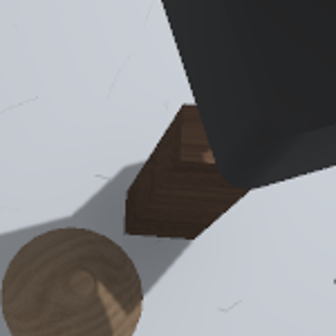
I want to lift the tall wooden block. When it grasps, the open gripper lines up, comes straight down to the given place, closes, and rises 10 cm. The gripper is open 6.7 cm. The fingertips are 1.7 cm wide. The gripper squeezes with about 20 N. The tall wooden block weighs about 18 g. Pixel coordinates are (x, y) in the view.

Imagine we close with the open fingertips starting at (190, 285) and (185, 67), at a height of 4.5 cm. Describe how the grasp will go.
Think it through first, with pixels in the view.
Way in: clear.
The fingers overlap it by 3.3 cm from their tips.
Width at the pads: 1.6 cm
Once gripped, the pads press on it head-on.
Weight: about 18 g
Center of mass: (189, 181), 0.2 cm horizontally from the middle of where it's gripped
The pads can hold that.
Answer: It's held firmly, and lifts cleanly.
